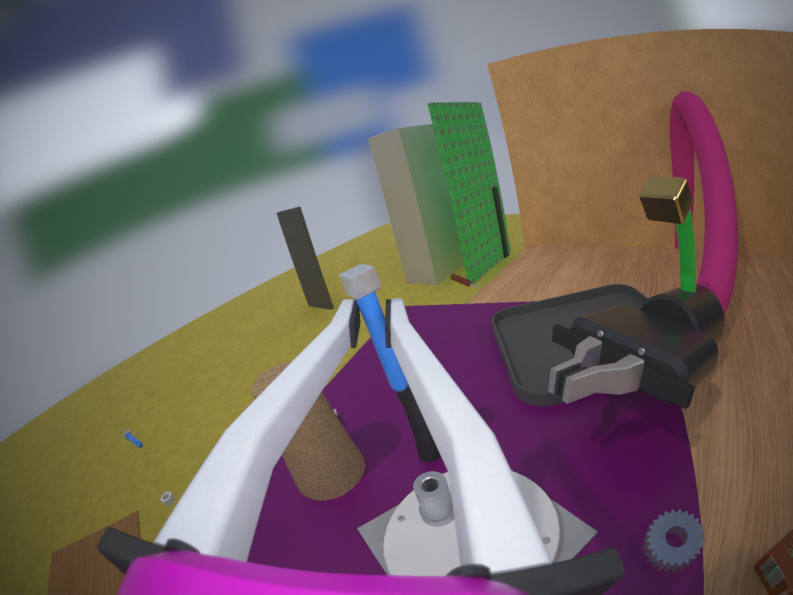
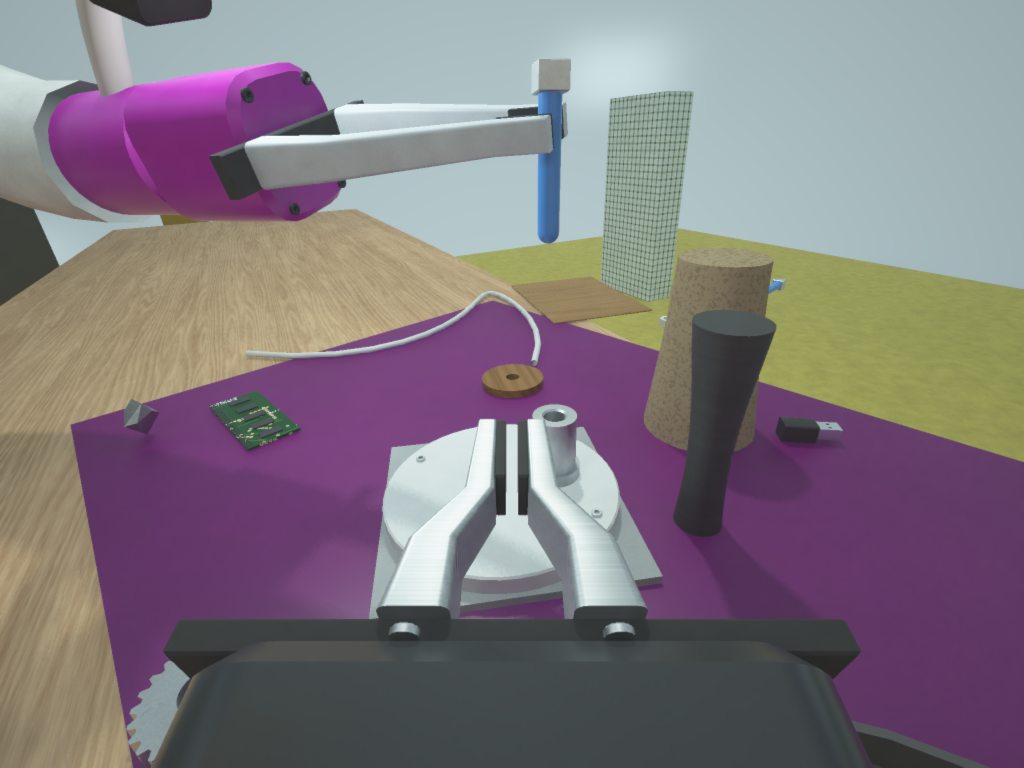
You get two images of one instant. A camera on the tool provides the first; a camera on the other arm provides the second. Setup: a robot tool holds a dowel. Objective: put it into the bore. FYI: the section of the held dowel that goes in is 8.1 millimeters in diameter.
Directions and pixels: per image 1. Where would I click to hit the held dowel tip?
(401, 389)

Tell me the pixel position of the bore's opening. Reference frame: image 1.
(429, 484)

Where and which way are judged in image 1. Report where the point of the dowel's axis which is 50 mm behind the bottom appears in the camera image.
(363, 288)

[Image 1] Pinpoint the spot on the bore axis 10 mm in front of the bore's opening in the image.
(426, 474)

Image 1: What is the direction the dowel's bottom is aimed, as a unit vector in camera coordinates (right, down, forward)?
[0.30, 0.88, 0.37]

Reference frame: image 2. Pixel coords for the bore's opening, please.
(554, 415)

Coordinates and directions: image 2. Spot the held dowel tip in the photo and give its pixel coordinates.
(548, 243)

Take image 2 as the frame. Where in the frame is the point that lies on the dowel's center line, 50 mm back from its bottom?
(550, 89)

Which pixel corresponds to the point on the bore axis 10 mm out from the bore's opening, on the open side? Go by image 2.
(554, 395)

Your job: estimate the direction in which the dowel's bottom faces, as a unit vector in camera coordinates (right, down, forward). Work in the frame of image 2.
[0.02, 0.92, 0.40]

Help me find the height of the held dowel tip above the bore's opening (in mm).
75 mm

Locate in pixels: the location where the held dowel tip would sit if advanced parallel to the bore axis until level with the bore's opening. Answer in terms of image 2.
(547, 416)

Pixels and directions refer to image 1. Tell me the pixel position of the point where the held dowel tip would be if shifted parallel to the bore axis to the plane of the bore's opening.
(433, 487)

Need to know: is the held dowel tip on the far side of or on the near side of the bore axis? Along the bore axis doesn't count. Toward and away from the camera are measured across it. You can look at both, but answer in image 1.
near side

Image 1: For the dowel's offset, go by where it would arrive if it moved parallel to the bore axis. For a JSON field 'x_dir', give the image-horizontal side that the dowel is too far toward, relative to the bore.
right

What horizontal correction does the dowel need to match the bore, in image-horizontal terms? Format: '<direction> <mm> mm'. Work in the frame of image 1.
left 1 mm

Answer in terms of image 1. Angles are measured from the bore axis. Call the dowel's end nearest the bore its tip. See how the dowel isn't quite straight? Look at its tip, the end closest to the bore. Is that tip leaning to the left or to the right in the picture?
Right

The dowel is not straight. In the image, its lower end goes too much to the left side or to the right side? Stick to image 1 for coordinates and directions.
right

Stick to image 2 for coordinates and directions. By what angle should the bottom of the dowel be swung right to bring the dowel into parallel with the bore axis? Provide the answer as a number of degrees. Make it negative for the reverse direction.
1
